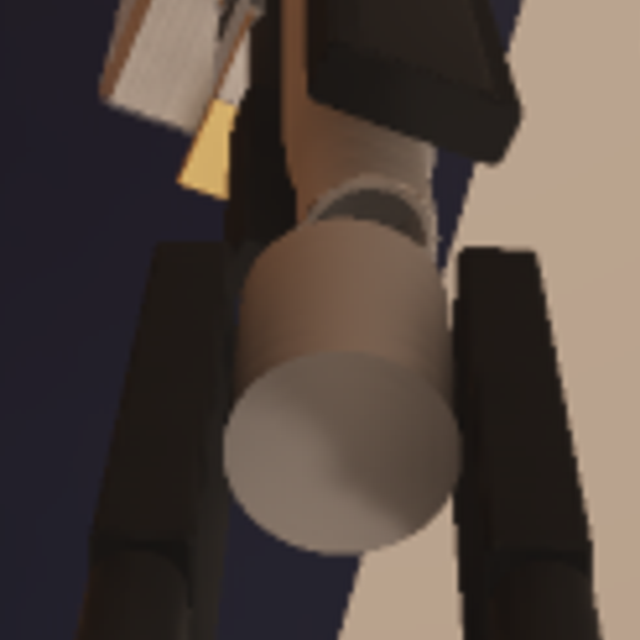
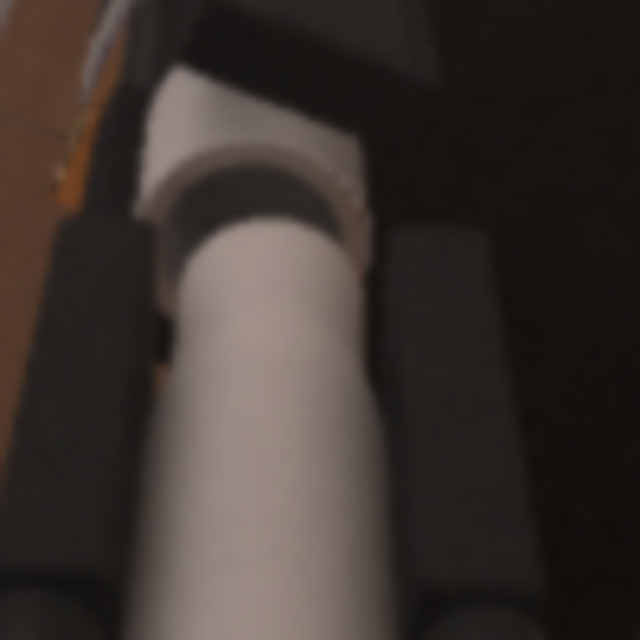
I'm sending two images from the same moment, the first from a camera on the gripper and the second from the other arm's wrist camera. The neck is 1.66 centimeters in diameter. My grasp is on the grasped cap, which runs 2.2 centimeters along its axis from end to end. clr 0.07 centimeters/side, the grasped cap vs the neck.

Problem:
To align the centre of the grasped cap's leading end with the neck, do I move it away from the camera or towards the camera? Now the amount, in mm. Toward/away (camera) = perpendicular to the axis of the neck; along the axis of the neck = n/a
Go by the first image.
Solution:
Towards, 0.5 mm
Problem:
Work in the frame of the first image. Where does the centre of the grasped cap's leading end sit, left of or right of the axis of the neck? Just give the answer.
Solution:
Left
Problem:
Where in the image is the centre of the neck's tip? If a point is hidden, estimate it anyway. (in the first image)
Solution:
(368, 241)
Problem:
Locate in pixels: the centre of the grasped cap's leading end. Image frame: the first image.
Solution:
(344, 309)
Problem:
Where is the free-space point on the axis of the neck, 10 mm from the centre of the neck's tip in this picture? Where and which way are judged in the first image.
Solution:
(373, 293)
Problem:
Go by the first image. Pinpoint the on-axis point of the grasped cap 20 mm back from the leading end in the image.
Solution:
(342, 438)
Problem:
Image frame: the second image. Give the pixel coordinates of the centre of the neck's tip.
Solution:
(270, 297)
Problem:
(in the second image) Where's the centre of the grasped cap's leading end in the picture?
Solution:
(251, 246)
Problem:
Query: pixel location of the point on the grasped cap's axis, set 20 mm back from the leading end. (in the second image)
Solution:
(252, 144)
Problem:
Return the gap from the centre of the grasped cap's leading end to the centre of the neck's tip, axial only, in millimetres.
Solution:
11.8 mm
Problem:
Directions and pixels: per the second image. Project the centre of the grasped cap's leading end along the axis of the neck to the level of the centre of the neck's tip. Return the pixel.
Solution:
(248, 322)
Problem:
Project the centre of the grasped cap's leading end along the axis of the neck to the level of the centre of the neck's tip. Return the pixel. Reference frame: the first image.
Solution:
(340, 247)
